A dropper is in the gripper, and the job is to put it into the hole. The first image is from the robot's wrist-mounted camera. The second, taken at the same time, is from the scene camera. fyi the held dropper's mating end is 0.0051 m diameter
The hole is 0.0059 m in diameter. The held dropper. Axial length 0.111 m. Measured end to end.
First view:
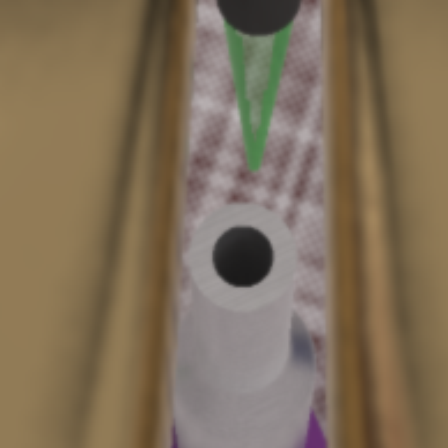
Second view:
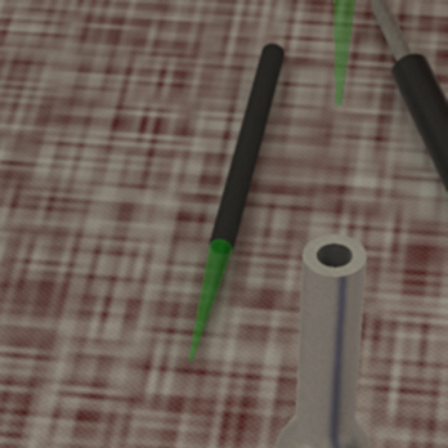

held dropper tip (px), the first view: (254,165)
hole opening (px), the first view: (243,256)
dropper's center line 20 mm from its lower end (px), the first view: (256,83)
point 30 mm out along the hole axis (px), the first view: (243,161)
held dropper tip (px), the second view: (338,103)
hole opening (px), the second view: (334,255)
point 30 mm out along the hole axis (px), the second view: (342,109)
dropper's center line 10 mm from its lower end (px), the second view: (341,49)
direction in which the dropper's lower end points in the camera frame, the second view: [0.07, 0.68, 0.73]
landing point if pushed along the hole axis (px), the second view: (330,259)
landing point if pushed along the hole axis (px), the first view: (251,265)
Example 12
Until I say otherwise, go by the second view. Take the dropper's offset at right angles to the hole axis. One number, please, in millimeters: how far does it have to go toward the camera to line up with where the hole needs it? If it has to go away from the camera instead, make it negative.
-1 mm
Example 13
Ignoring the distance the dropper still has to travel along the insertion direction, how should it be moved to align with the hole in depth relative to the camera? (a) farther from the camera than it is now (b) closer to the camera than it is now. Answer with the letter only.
a
